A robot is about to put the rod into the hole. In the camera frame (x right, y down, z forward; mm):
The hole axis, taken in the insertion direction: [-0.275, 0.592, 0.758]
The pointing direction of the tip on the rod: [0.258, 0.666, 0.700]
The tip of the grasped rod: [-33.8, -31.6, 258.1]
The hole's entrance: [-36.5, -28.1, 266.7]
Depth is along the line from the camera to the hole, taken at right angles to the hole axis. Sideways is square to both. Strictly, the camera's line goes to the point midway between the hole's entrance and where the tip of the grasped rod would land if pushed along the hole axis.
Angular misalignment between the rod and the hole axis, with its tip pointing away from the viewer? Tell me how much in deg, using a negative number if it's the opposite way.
-2.9

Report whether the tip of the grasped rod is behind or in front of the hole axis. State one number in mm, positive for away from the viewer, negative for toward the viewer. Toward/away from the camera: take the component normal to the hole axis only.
-2.5

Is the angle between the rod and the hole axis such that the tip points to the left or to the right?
Right
